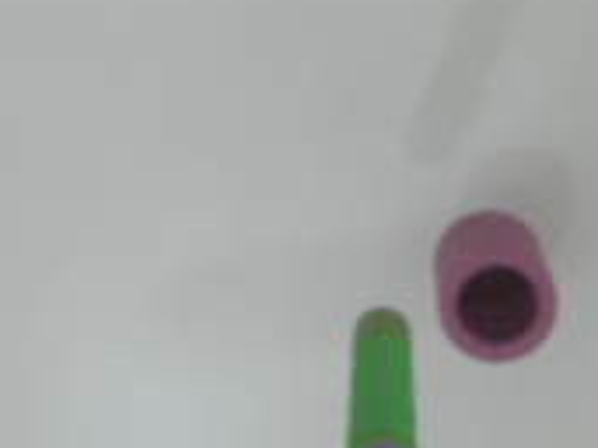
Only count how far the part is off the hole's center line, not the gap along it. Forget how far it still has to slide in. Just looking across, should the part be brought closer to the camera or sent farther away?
farther away
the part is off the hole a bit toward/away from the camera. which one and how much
toward, 4.2 mm
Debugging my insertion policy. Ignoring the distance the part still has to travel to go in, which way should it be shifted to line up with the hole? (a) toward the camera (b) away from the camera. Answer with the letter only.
b
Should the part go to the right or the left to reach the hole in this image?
The right
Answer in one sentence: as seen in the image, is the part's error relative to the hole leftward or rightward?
Its error is leftward.
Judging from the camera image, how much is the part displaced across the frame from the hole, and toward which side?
20.5 mm toward the left
